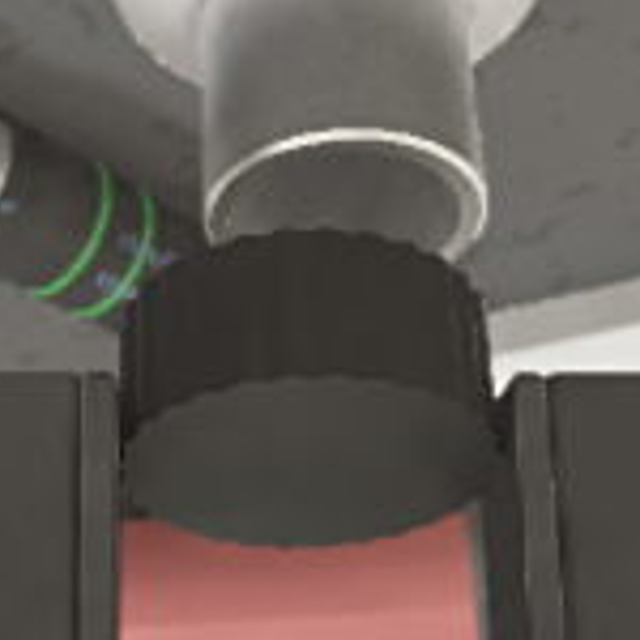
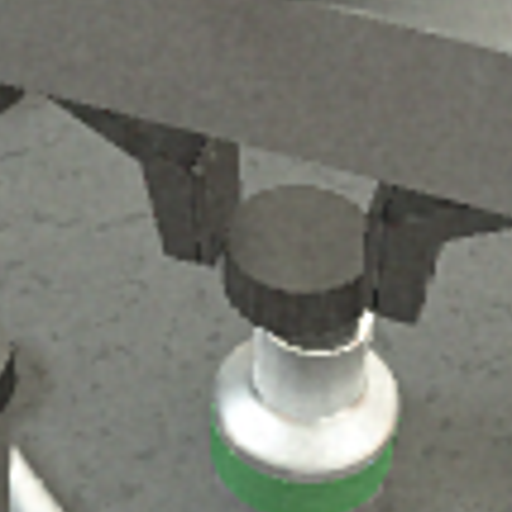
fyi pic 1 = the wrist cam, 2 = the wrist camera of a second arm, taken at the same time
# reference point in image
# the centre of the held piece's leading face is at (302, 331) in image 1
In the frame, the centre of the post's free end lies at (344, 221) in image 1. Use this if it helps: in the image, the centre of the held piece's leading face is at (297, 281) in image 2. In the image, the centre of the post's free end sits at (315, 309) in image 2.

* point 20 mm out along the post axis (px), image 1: (360, 456)
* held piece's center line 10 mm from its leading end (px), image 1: (307, 450)
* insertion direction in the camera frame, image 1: [0.00, -0.84, 0.54]
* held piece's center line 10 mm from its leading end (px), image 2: (300, 242)
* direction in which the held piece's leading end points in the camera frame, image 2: [-0.06, 0.66, 0.75]
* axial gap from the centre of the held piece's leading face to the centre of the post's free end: 8.5 mm
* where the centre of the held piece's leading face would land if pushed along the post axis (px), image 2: (294, 312)
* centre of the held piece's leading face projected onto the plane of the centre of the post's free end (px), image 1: (297, 236)
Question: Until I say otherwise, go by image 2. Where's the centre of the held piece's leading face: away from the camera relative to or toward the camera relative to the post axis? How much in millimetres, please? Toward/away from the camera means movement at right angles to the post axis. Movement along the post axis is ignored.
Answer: 1.1 mm toward
